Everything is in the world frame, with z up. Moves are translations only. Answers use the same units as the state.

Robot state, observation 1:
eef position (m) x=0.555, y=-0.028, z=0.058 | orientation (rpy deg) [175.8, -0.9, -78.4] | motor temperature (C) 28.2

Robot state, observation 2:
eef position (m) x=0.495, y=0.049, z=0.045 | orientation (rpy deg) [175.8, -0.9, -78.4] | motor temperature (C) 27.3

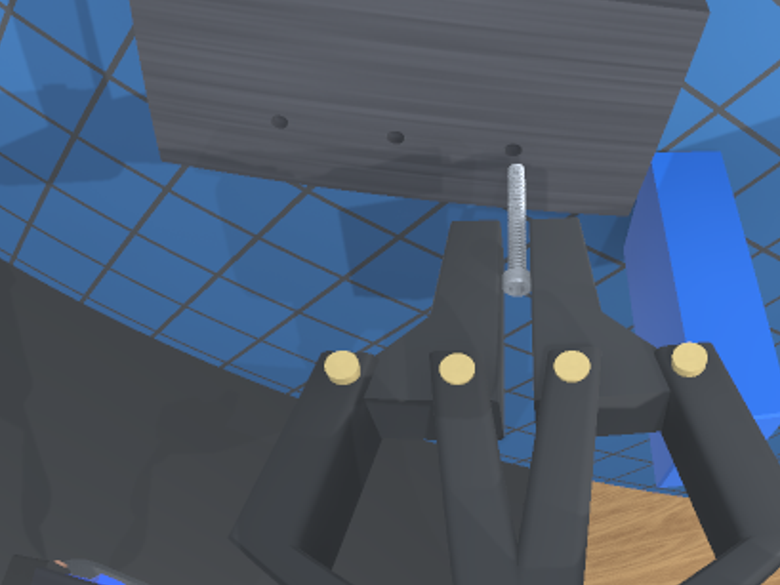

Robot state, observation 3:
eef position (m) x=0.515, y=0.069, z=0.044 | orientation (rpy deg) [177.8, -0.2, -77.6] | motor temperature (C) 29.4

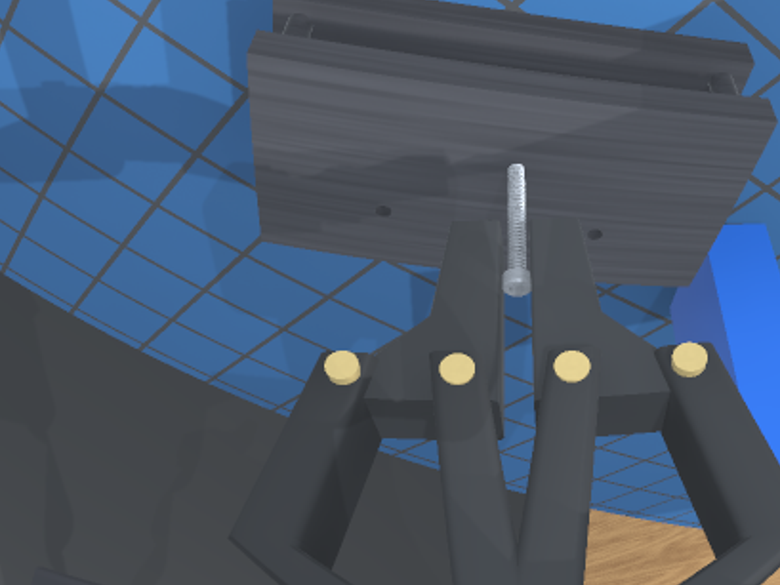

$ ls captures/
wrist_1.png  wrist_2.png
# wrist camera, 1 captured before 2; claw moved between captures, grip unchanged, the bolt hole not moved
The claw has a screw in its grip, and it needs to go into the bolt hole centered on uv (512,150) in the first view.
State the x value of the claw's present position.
0.515

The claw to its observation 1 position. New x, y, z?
x=0.555, y=-0.028, z=0.058
